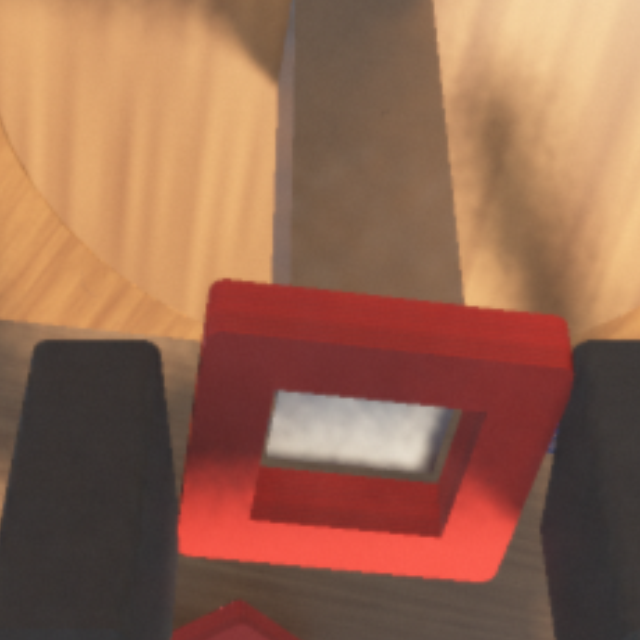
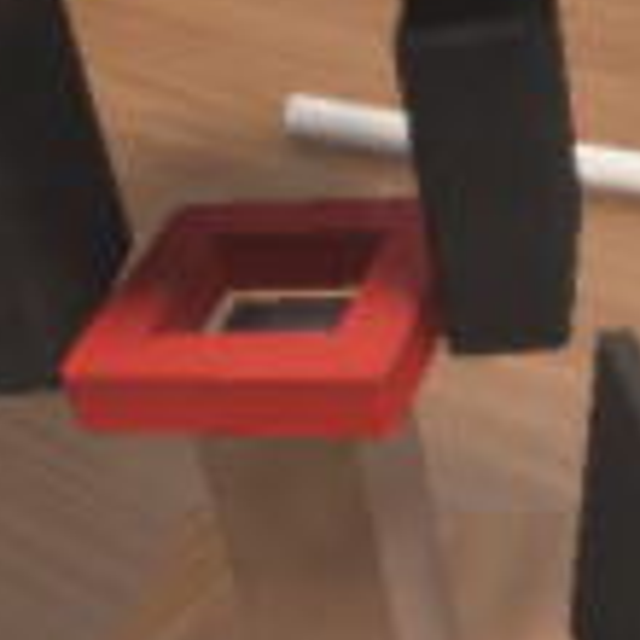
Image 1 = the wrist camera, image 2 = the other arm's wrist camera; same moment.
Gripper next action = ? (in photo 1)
It's lined up and straight, so push it straight on.
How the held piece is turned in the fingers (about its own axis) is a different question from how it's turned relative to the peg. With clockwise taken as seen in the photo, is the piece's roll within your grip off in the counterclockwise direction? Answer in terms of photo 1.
No
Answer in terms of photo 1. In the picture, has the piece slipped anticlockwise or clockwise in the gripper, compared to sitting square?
clockwise
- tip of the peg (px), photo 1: (364, 410)
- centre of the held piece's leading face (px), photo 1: (361, 413)
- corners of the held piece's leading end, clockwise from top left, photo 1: (210, 273), (571, 313), (486, 528), (179, 499)
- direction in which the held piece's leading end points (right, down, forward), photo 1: [0.00, -0.72, 0.70]
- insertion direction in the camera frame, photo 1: [0.00, -0.71, 0.70]
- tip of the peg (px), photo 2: (288, 343)
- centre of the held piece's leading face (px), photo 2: (285, 341)
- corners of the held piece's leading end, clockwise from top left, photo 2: (193, 259), (482, 253), (398, 442), (75, 434)
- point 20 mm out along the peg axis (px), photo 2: (224, 73)
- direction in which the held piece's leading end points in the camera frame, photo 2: [0.22, 0.80, 0.56]
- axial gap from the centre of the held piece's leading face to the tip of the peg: 0 mm
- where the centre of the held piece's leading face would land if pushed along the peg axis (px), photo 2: (285, 343)
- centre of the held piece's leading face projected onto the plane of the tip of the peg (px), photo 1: (361, 410)
